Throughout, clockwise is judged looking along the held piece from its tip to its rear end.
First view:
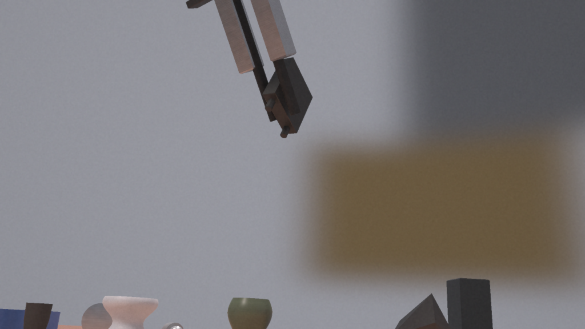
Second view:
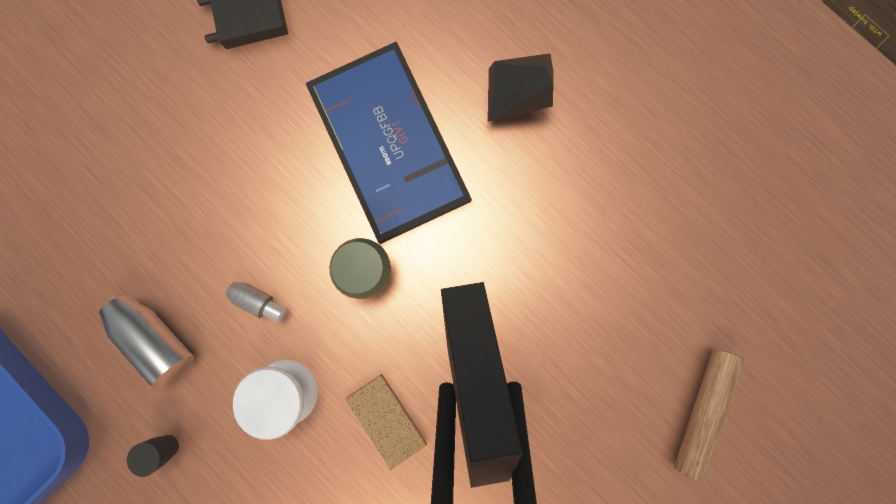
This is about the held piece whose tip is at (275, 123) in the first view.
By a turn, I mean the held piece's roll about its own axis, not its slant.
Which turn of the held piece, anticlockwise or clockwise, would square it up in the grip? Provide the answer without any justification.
Anticlockwise
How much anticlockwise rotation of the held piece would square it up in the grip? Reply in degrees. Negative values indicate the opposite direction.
9
